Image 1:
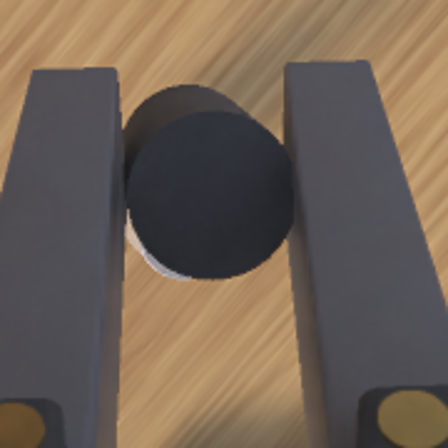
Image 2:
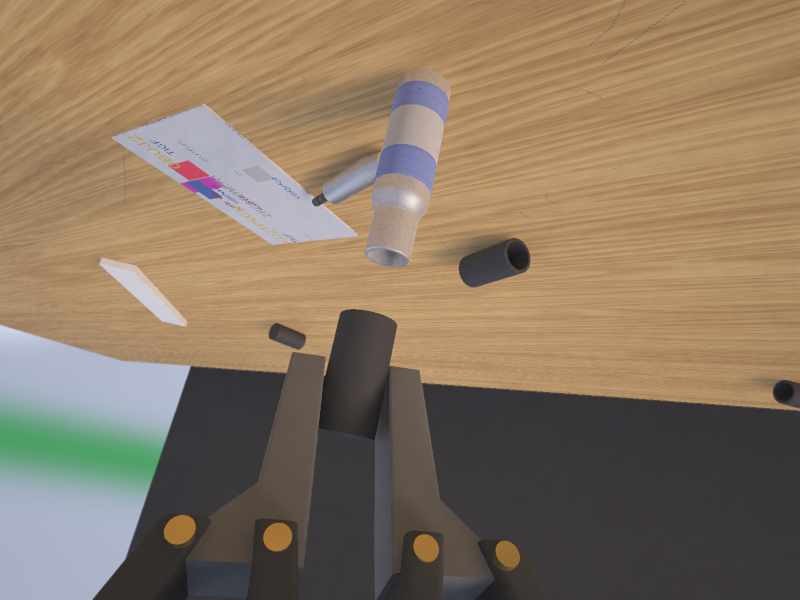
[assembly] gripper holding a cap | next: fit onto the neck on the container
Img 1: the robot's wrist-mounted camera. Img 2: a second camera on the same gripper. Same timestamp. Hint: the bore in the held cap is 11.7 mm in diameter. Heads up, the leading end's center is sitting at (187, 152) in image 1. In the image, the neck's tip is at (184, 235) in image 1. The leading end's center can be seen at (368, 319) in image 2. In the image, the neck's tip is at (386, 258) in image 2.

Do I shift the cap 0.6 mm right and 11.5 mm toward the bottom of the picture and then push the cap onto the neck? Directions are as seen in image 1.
Yes. It's already straight, so go ahead.
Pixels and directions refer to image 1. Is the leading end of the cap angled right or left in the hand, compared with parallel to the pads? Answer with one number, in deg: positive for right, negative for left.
-5
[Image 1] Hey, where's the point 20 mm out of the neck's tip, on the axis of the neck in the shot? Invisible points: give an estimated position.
(200, 275)
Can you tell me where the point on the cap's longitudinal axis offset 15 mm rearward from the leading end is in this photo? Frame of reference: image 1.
(199, 173)
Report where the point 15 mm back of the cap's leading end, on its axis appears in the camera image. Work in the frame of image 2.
(355, 378)
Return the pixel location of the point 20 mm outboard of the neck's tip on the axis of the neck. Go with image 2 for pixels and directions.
(368, 339)
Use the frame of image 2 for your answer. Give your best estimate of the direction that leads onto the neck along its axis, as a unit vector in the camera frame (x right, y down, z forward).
[0.19, -0.93, 0.33]
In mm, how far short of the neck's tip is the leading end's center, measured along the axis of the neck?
12.1 mm
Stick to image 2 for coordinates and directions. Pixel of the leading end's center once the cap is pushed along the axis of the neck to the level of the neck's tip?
(378, 274)
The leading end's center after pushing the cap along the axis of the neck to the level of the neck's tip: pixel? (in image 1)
(178, 137)
